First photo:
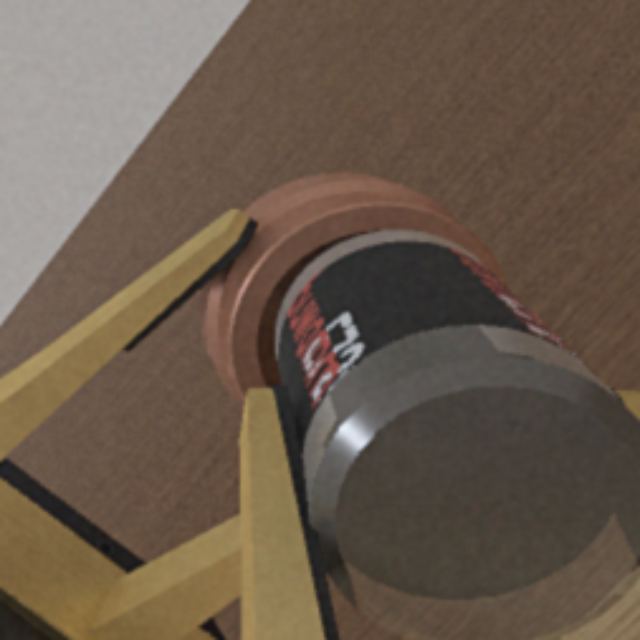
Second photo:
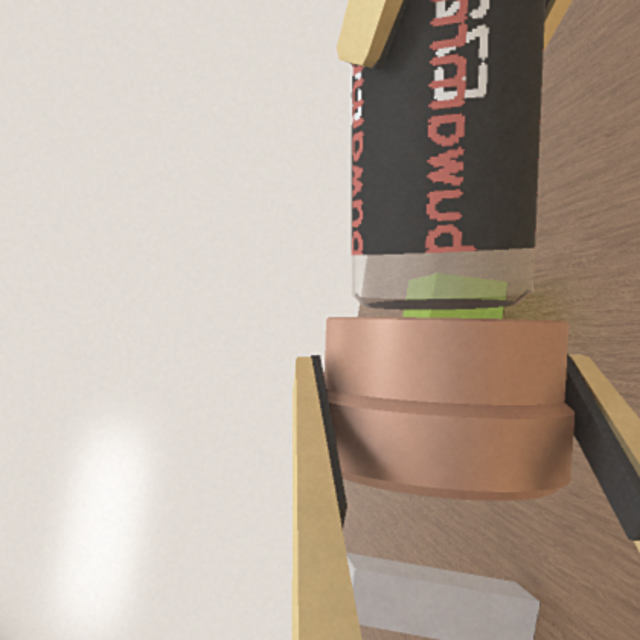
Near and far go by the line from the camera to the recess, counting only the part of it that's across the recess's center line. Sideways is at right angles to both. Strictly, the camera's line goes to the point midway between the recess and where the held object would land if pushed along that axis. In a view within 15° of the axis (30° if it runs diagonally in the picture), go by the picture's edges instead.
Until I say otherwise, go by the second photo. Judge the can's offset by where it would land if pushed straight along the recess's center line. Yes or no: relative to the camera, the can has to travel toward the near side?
Yes

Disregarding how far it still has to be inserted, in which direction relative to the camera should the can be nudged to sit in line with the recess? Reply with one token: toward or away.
toward

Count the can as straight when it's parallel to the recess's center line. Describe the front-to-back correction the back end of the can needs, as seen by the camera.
Leaning away from the camera

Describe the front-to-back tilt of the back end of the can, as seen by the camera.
Leaning toward the camera
